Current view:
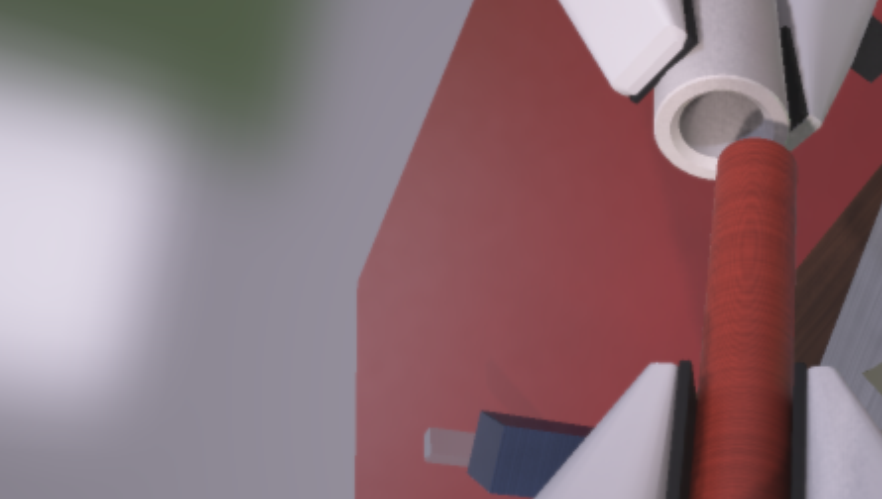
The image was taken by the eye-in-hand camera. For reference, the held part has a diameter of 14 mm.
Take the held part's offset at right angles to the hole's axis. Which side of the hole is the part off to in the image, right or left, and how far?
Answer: Right, 5.7 mm
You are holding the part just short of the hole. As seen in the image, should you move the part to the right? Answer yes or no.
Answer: No
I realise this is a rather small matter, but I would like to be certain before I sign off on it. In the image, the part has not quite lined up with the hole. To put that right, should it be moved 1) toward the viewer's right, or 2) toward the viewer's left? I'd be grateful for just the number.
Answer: 2
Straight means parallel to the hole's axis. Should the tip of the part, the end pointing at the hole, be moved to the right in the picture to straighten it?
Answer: No
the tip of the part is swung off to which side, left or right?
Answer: right
